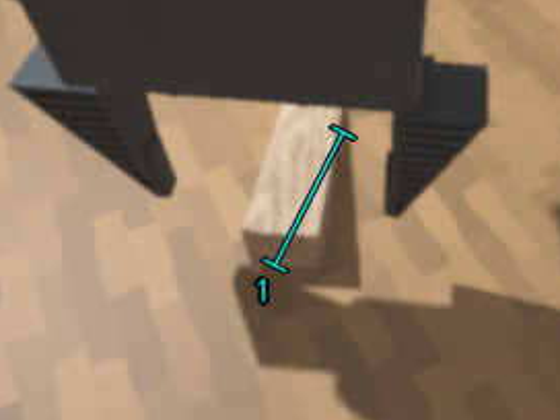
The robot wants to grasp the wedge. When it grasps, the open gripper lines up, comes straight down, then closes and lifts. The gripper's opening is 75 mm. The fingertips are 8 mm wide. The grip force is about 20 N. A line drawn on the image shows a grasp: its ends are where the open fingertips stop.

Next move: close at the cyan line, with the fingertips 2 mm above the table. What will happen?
A finger hits the wedge on the way in.
